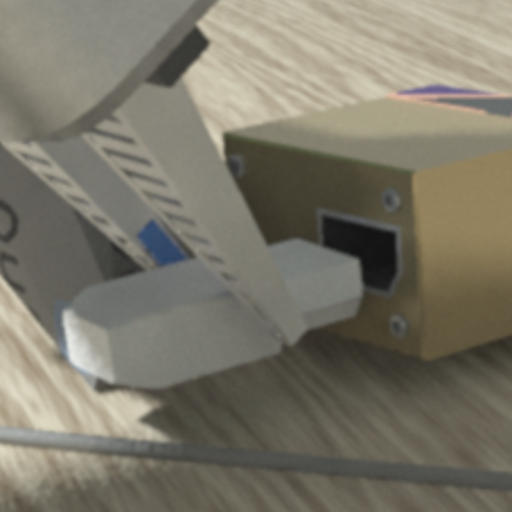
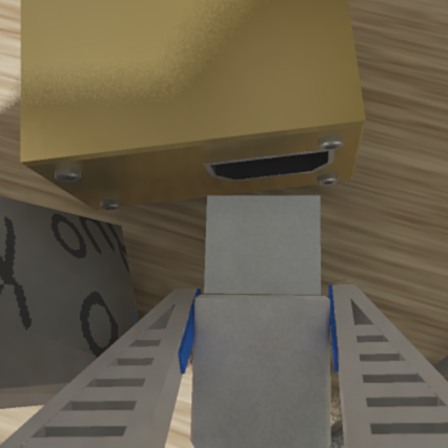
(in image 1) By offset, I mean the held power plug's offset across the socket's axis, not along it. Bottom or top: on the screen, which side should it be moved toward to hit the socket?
top
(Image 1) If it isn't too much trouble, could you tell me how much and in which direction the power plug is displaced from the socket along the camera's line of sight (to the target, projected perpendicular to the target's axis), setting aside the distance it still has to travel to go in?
2.9 mm away from the camera
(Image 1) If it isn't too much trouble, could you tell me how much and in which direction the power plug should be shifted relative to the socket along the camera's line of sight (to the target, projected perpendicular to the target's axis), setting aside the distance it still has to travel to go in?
2.9 mm toward the camera
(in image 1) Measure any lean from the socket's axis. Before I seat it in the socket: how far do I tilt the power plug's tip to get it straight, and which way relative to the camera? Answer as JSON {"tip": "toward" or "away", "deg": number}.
{"tip": "away", "deg": 7.3}
